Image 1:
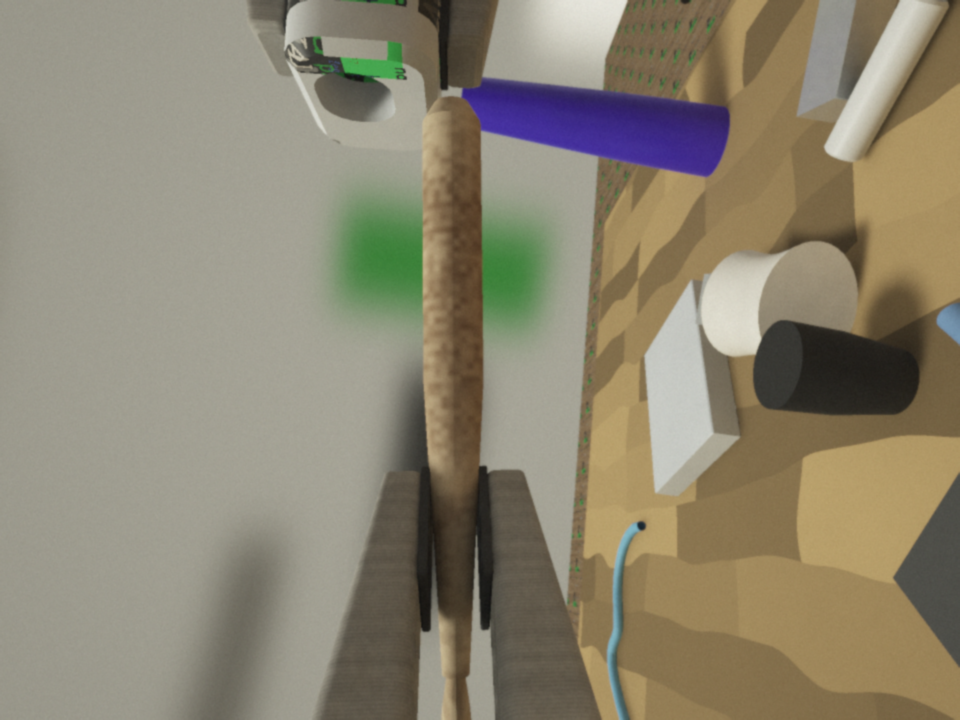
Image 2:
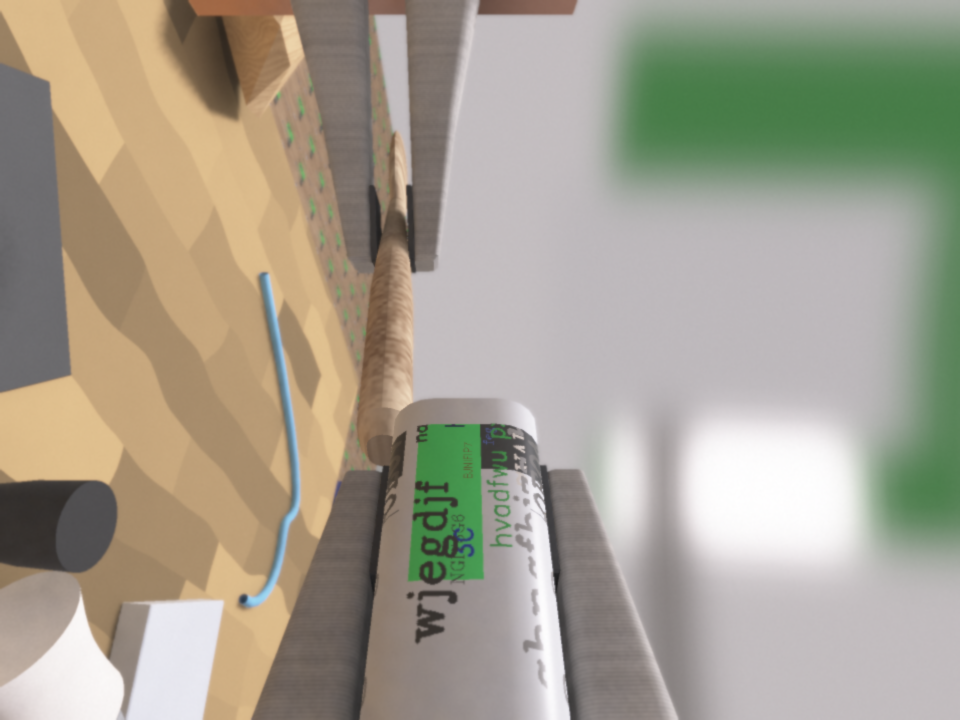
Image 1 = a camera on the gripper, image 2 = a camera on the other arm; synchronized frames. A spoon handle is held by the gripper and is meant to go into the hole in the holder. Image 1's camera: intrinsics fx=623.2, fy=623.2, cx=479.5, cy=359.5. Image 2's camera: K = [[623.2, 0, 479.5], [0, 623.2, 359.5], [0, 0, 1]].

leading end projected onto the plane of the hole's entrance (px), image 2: (383, 452)

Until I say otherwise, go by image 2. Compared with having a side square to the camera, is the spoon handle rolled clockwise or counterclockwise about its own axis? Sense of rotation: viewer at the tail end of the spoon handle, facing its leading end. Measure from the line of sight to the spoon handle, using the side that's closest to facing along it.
clockwise
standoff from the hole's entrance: 0 mm
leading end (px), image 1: (451, 108)
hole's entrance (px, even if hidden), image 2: (475, 450)
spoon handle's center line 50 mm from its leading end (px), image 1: (453, 388)
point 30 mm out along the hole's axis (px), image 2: (474, 347)

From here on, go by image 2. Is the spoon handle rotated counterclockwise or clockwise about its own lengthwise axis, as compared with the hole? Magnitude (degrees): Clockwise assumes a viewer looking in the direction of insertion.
0 degrees

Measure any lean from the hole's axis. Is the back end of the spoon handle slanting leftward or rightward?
It slants leftward.

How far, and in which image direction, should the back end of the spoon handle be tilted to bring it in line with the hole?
3° to the right

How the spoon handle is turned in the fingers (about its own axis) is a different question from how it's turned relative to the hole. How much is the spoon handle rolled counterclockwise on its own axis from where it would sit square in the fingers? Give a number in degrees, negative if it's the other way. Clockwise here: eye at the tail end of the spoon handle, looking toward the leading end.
0
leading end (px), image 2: (384, 451)
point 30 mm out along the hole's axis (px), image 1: (345, 266)
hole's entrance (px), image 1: (355, 99)
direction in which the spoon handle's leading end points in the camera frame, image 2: [0.08, 0.65, -0.76]

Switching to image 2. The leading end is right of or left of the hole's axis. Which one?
left

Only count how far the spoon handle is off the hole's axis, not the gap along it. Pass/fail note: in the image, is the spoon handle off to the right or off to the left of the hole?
Off to the left

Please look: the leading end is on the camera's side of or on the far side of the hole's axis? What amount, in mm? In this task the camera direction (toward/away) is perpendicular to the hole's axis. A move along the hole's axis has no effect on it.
far side, 2 mm

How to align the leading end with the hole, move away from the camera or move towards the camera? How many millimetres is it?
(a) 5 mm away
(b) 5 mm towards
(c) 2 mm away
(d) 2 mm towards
d
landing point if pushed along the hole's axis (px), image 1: (451, 106)

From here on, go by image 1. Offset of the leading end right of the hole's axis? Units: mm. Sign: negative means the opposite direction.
17

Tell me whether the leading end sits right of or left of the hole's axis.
right
